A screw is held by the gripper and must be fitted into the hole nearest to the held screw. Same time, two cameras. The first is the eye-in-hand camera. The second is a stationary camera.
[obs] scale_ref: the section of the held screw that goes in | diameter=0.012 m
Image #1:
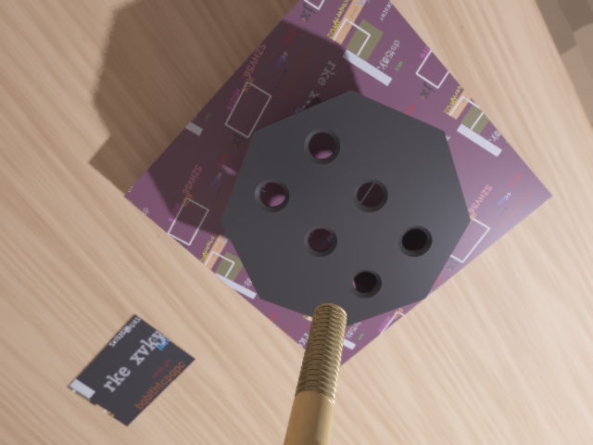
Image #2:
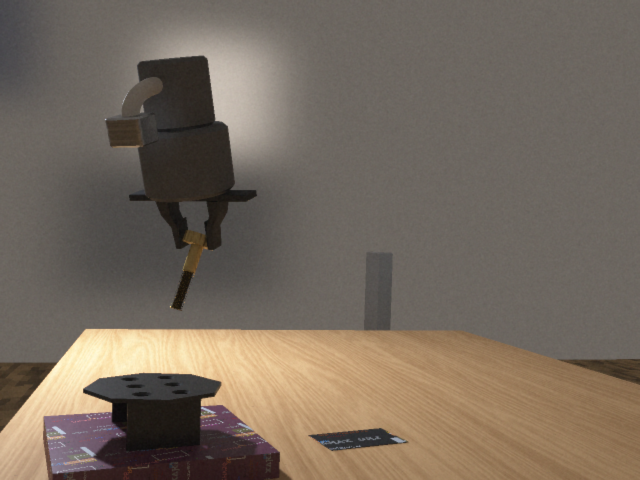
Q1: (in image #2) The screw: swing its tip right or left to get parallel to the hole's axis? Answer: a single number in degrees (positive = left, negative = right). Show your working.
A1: Tip at [175, 309]
50 mm back along its center line: [193, 256]
If it were straight, that would be at [177, 254]
The difference has a component of 16.0 px right
At about 1.12 px/mm, that's 16.0 / 1.12 = 14.3 mm
Its rear end leans asin(14.3 / 50) = 17° that way, so its tip points left
Answer: -17

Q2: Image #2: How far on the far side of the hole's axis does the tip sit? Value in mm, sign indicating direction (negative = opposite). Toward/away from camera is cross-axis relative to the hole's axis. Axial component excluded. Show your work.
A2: Image #2: tip at [175, 309], hole at [173, 384]
Image #1: tip at [330, 314], hole at [320, 241]
Let g be the gap along the axis, d the offset away from image #2's camera, and s the offset to the right in image #2
s ≈ 0.0 mm
In image #2 it looks 66.4 mm out along the axis: 0.98 g + 0.2 d = 66.4
In image #1 it looks 26.0 mm out along the axis: 0.38 g + 0.84 d + 0.39 s = 26.0
Solving: g = 67.7 mm, d = 0.3 mm
Answer: +0.3

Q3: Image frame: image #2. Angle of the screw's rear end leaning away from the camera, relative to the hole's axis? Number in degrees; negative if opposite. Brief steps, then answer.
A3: If it were straight, the screw would be seen about 84° from end-on
It's seen about 89° from end-on
Its rear end leans 89 - 84 = 5° away from the camera, so its tip points toward the camera
Answer: +5

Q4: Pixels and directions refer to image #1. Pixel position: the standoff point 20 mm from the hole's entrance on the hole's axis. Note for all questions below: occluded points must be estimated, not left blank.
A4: [322, 258]

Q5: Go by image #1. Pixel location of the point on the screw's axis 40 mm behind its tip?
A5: [311, 416]

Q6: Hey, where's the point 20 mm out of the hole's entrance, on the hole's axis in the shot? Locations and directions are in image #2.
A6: [174, 362]

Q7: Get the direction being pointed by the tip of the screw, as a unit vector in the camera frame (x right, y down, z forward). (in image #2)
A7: [-0.30, 0.95, -0.14]

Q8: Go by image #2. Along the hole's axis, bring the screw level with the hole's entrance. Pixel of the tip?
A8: [173, 384]

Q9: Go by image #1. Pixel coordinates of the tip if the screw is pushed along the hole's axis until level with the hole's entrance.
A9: [320, 241]

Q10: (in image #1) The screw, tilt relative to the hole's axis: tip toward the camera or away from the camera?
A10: Toward

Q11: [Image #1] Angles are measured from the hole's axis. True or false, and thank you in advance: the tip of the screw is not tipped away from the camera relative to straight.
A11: True

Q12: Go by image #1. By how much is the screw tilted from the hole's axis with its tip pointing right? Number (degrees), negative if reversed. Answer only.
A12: +13

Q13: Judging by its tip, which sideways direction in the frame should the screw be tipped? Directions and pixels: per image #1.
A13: Left
